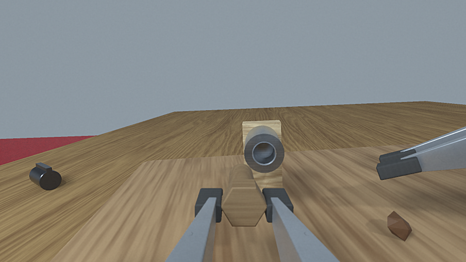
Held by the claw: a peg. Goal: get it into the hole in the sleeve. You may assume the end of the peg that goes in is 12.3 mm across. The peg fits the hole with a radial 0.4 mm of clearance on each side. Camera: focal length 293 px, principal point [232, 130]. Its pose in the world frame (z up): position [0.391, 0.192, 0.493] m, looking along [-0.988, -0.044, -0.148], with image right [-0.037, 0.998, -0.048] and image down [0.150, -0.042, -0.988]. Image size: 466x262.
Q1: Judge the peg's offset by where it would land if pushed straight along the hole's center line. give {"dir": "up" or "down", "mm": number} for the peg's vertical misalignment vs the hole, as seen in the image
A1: {"dir": "down", "mm": 6.4}
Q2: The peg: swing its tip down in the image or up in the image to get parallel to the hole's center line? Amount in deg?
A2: 0 degrees
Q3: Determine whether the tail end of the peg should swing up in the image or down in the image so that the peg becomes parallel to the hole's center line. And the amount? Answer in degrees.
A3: 0 degrees
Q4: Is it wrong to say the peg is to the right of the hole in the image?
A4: Yes
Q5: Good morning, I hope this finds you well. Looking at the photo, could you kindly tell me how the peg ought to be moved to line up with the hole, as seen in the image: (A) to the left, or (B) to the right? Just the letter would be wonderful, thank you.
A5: B
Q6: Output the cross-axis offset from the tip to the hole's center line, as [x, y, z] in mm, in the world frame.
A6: [0.4, 13.1, 5.8]
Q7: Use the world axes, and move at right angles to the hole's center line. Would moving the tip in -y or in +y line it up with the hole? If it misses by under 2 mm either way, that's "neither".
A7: +y
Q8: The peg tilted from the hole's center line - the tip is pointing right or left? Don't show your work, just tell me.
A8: Left
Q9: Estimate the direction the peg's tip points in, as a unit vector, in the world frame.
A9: [-1.00, -0.04, 0.00]
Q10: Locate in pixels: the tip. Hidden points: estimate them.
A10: [241, 175]
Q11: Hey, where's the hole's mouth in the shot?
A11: [264, 153]
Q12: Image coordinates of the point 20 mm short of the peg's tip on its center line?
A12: [242, 188]
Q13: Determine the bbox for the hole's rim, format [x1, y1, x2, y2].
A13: [253, 142, 275, 164]
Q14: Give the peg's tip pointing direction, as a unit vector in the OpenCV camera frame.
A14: [0.00, -0.15, 0.99]
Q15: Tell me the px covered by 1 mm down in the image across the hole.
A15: 1.6
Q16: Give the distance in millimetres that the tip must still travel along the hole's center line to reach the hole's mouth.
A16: Hard to tell when looking along the axis: probably 7 to 26 mm. A look from the side would settle it.
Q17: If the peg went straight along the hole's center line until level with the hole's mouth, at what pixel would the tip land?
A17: [242, 163]
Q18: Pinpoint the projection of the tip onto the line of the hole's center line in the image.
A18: [265, 163]
